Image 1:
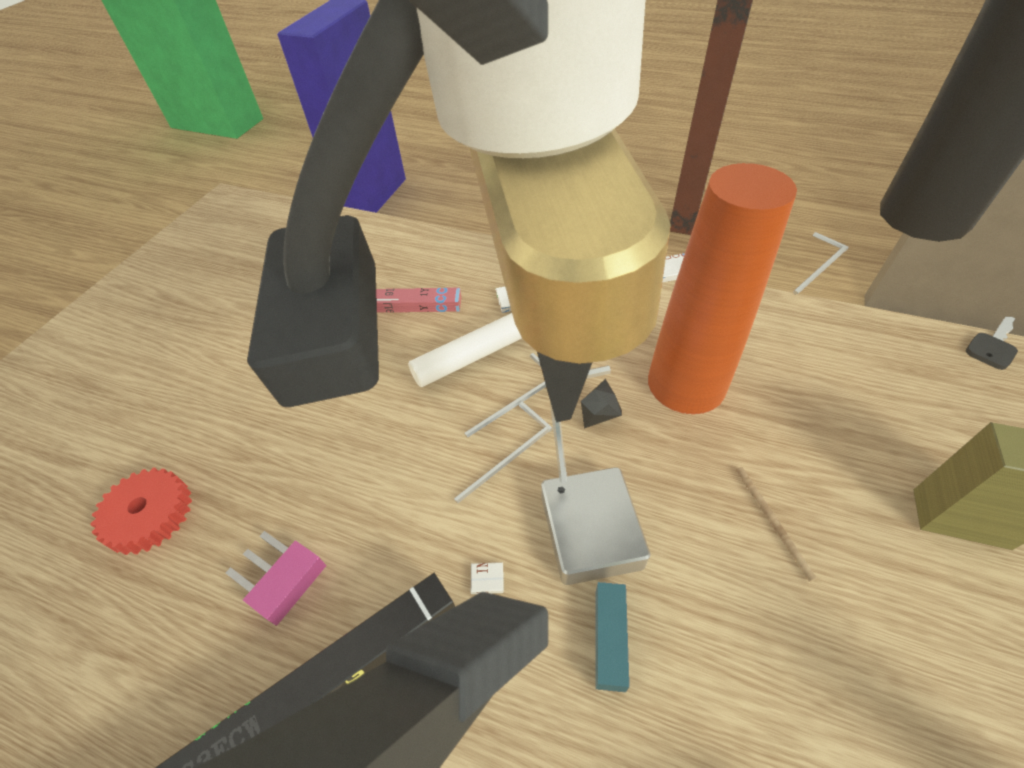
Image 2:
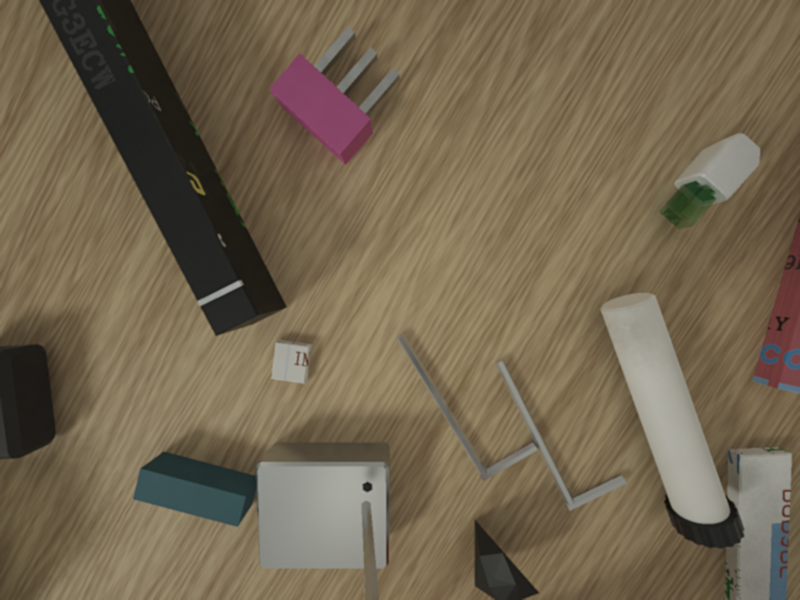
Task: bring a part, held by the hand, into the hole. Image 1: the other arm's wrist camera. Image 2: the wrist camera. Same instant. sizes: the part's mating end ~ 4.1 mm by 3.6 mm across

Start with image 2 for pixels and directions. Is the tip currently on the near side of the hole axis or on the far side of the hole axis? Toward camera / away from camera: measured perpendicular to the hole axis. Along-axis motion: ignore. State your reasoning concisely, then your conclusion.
Image 2: tip at (365, 505), hole at (367, 487)
Image 1: tip at (563, 480), hole at (561, 490)
Let g be the gap along the axis, d the offset away from image 2's camera, and s the offset to the right in image 2
s ≈ 0.5 mm
In image 2 it looks 6.0 mm out along the axis: 0.55 g + 0.83 d = 6.0
In image 1 it looks 0.9 mm across the axis (right is positive): 0.99 d - 0.13 s = 0.9
Solving: g = 9.4 mm, d = 1.0 mm
Answer: Far side
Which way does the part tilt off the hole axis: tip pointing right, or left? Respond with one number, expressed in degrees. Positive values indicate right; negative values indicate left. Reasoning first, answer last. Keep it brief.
Tip at (365, 505)
30 mm back along its center line: (369, 568)
If it were straight, that would be at (355, 575)
The difference has a component of 13.2 px right
At about 3.43 px/mm, that's 13.2 / 3.43 = 3.8 mm
Its tail end leans asin(3.8 / 30) = 7° that way, so its tip points left
Answer: -7
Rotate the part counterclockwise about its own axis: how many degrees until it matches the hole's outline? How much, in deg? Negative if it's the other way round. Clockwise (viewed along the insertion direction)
0
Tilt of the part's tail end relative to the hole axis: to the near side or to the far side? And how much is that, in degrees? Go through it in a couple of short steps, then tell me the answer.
If it were straight, the part would be seen about 36° from end-on
It's seen about 32° from end-on
Its tail end leans 36 - 32 = 4° to the near side, so its tip points to the far side
Answer: Near side, 4°
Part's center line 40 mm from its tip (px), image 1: (557, 433)
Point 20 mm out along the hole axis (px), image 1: (562, 472)
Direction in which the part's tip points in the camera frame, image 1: [0.14, 0.71, 0.69]
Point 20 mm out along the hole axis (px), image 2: (361, 522)
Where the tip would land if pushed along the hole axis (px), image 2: (368, 489)
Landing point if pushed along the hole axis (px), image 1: (562, 489)
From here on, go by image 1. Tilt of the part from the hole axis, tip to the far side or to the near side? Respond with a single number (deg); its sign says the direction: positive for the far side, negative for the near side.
-7
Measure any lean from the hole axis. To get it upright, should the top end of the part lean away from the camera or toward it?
toward
